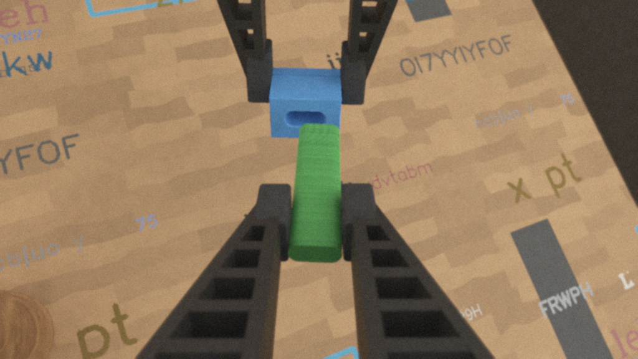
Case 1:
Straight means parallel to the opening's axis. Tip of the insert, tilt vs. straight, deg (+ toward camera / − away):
-4°
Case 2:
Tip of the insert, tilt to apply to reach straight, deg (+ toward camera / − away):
4°
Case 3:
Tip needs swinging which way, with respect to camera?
Toward the camera.
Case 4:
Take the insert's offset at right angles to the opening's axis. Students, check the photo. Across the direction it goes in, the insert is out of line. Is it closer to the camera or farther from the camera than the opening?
Closer
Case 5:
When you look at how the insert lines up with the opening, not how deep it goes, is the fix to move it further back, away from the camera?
Yes
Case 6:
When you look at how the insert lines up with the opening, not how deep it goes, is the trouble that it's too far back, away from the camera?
No
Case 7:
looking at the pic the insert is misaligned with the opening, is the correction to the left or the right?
to the left
